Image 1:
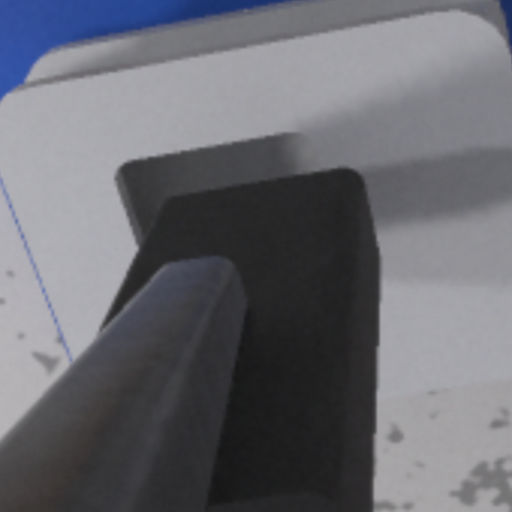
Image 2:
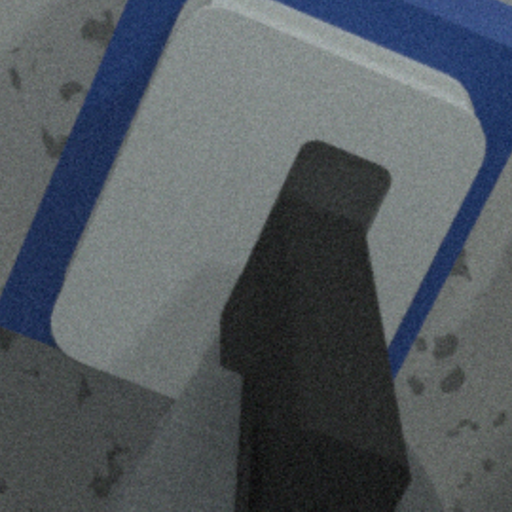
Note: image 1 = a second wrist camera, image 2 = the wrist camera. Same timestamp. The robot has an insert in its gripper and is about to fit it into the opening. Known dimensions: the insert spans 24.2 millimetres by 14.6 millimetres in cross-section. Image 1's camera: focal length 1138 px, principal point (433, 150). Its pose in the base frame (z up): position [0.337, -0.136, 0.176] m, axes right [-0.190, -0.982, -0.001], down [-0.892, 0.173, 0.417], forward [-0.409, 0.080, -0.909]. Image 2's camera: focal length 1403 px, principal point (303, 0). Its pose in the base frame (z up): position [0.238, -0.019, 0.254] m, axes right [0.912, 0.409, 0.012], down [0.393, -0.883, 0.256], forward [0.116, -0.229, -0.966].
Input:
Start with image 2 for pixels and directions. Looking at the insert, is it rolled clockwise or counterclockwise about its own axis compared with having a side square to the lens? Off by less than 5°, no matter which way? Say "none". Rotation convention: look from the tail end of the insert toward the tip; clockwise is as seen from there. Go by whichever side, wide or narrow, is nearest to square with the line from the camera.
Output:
Clockwise
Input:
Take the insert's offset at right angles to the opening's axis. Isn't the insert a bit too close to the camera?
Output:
No
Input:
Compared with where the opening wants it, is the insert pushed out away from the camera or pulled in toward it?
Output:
Pushed out
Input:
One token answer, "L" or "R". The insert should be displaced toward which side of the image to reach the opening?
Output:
R
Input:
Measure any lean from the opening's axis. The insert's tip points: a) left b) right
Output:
a
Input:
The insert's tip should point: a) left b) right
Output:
b
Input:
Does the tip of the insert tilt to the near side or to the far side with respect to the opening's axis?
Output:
Near side
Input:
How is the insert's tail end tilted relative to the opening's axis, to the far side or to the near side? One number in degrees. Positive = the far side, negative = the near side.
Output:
+3
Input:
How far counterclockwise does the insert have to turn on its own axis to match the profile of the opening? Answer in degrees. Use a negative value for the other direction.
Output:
+1
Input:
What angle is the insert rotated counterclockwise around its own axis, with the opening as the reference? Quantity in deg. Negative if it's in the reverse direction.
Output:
-1
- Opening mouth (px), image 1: (226, 202)
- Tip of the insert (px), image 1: (270, 238)
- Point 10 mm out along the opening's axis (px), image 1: (211, 242)
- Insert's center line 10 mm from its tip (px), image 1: (261, 278)
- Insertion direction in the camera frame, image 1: [0.00, -0.42, 0.91]
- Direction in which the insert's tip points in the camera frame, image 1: [-0.03, -0.36, 0.93]
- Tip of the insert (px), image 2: (292, 275)
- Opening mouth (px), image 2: (318, 222)
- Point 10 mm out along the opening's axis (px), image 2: (320, 249)
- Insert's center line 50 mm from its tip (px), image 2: (308, 487)
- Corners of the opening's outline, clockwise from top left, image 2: (306, 134), (397, 172), (330, 307), (241, 271)
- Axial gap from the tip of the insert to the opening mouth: 8 mm
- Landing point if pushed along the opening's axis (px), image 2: (292, 252)
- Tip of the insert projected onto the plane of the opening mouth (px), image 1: (279, 206)
